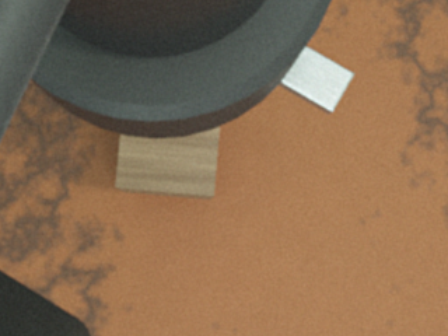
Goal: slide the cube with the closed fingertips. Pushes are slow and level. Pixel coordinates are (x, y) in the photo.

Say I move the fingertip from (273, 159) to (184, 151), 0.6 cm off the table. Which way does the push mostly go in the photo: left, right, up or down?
left

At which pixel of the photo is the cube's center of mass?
(170, 148)

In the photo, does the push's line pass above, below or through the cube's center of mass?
Through it

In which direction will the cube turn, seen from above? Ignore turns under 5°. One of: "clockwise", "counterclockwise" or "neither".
neither
